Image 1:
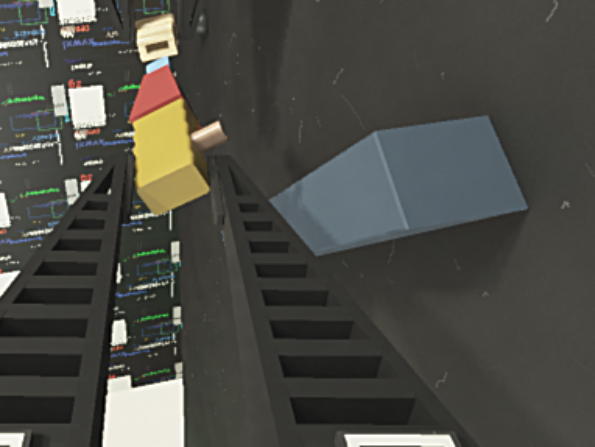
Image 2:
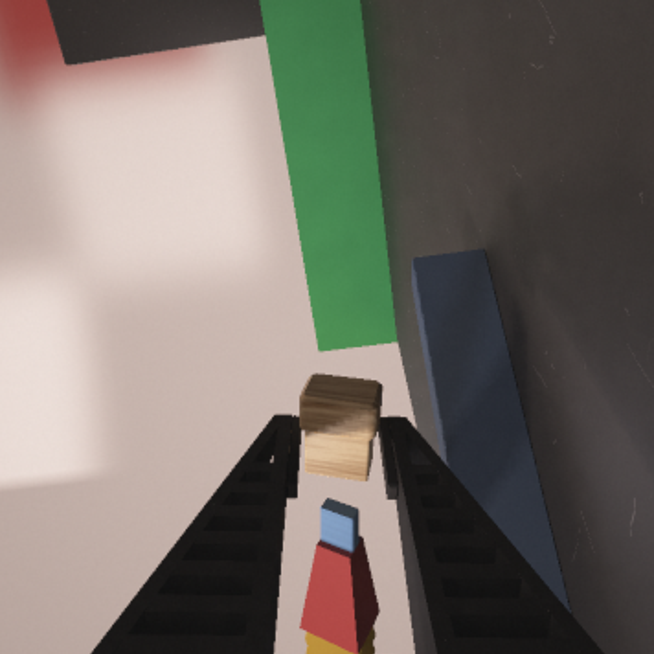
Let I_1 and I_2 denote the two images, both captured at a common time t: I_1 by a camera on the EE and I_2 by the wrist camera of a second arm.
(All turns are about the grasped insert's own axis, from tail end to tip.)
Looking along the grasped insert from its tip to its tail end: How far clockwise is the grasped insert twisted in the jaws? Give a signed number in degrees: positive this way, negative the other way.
30

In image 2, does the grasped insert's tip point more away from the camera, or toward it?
Toward

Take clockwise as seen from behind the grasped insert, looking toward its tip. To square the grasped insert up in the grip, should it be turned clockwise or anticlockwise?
Clockwise
